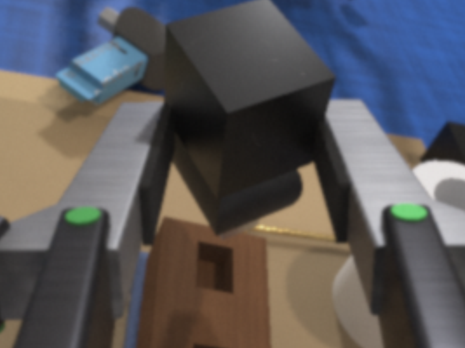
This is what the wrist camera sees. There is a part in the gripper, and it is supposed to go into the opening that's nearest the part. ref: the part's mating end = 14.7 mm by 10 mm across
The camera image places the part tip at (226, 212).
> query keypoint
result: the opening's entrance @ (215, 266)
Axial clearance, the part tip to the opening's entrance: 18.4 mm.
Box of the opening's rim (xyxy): [195, 240, 233, 293]
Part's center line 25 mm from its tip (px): (235, 148)
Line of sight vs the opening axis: 40°
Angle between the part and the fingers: 62°
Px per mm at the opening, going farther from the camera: 2.9
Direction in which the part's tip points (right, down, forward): [-0.09, 0.66, 0.74]
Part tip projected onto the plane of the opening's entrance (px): (205, 255)
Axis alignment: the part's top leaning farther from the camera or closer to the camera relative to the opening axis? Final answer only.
Closer
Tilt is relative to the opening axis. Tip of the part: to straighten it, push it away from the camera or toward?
Toward
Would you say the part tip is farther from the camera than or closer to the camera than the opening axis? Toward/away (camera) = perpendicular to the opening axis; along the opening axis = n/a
Farther
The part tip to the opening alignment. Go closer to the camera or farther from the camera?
Closer
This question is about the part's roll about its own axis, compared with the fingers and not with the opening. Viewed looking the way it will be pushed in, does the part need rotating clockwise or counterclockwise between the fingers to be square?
clockwise
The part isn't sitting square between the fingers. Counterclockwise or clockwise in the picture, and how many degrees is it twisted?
Counterclockwise, 28°
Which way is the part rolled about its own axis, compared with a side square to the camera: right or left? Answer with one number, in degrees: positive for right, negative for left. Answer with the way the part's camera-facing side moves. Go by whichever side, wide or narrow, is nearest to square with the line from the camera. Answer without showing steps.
34
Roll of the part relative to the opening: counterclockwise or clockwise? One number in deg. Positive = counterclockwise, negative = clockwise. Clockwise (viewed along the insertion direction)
29
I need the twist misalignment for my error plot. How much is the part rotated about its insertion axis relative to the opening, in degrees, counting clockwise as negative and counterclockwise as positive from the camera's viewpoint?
29°
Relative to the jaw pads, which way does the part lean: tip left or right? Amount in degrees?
6° left
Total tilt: 15°
